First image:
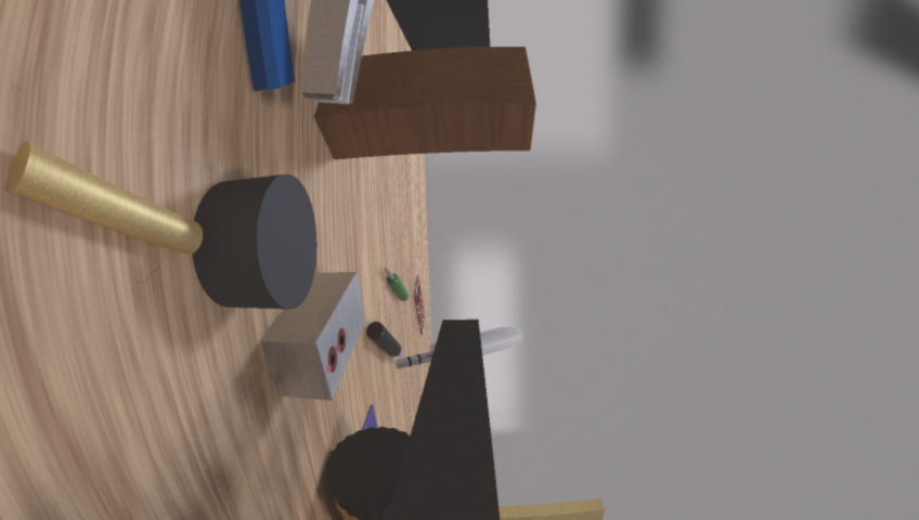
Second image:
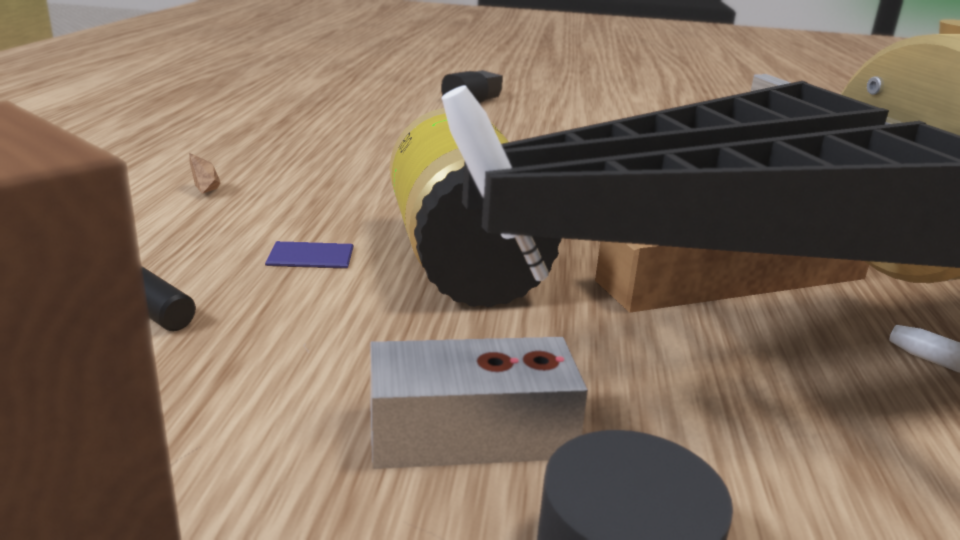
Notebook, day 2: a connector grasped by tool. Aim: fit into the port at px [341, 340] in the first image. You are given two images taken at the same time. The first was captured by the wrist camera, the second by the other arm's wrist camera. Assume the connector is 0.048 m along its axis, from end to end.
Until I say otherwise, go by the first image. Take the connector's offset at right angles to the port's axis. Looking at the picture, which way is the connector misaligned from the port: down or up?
Down
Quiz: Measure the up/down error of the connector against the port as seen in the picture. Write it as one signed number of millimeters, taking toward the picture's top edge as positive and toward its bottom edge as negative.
-8.1 mm
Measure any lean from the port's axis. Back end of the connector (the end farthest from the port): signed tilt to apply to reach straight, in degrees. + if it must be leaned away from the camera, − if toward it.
-25°
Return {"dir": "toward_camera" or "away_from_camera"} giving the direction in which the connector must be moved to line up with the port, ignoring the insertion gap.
{"dir": "away_from_camera"}
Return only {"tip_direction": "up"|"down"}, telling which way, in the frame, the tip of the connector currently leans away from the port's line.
{"tip_direction": "down"}
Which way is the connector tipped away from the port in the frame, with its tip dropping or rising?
dropping
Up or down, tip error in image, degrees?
Down 13°
